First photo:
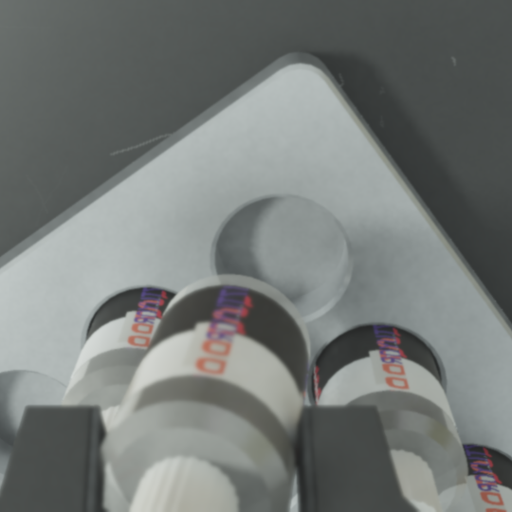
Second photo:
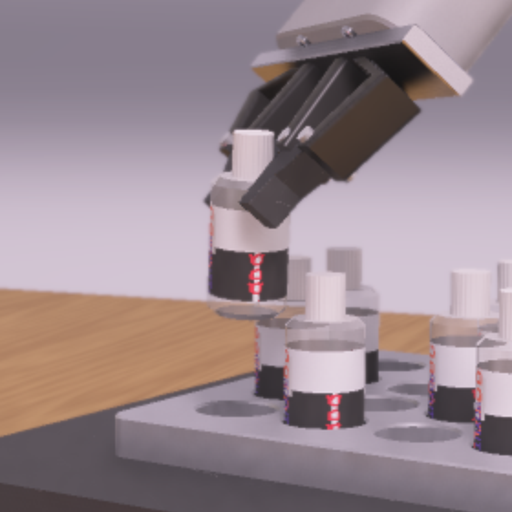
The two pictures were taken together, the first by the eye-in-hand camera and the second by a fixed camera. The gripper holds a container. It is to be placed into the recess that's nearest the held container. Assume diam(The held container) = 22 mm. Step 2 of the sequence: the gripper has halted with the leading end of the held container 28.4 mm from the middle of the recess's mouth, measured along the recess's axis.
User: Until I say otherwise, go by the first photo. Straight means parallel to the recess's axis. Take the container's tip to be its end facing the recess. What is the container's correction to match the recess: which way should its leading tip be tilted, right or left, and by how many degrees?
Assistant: Left, 6 degrees
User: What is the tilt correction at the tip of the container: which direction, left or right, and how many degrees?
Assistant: Left, 6°
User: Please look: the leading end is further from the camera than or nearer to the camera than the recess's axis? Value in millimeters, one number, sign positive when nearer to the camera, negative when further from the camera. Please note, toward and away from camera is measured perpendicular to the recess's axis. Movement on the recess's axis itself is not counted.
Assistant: -0.6
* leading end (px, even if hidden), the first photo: [235, 338]
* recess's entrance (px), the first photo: [281, 261]
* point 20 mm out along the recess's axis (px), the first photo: [282, 311]
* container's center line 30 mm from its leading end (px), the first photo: [201, 456]
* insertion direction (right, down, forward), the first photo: [0.07, -0.27, 0.96]
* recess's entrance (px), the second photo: [236, 408]
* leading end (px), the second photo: [246, 312]
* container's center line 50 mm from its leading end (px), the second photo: [253, 133]
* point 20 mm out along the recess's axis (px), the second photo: [236, 338]
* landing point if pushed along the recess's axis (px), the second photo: [246, 412]
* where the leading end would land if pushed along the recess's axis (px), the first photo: [241, 263]
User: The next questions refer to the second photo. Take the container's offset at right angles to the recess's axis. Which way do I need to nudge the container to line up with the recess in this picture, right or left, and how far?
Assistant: Left, 2.8 mm
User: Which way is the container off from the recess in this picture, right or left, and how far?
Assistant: Right, 2.8 mm
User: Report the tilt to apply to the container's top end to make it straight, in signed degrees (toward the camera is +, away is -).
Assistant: -5°
